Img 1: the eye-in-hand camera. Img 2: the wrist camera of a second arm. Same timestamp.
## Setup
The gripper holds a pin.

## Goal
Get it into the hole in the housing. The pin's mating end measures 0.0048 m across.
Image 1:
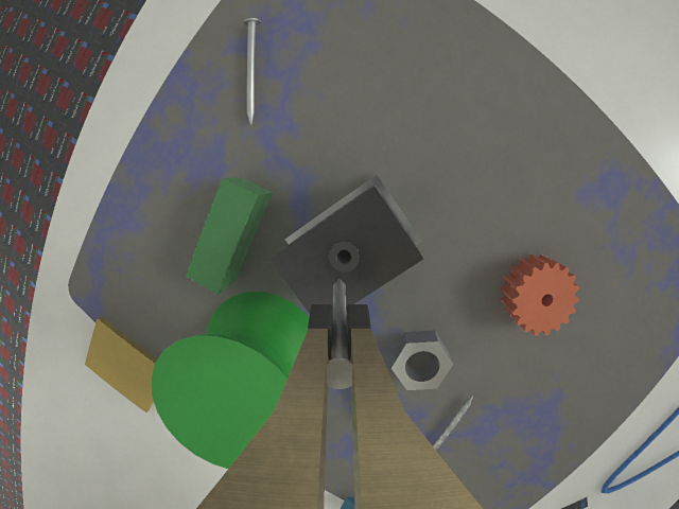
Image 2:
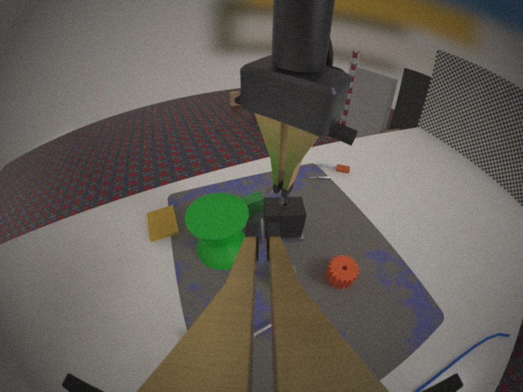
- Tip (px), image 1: (339, 279)
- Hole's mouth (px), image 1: (343, 257)
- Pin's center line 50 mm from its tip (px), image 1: (339, 344)
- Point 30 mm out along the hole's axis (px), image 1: (336, 274)
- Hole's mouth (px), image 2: (284, 204)
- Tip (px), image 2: (280, 206)
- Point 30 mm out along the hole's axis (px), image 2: (286, 187)
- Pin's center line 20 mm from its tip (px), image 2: (282, 197)
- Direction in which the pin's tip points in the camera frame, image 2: [-0.02, 0.62, 0.78]
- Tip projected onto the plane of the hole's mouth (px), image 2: (280, 207)
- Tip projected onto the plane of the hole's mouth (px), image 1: (339, 277)

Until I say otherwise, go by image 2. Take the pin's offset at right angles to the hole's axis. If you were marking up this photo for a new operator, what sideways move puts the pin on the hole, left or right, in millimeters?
Right, 5 mm

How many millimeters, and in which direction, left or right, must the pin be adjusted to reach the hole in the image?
5 mm, right

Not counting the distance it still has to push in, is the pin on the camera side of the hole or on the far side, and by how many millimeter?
On the camera side, 8 mm.

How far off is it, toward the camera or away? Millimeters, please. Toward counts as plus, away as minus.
+8 mm

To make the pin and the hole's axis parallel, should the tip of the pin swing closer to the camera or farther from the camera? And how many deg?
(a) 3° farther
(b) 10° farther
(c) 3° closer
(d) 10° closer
d

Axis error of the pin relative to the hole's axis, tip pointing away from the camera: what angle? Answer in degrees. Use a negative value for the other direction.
10

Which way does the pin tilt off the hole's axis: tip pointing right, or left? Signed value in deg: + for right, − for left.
-2
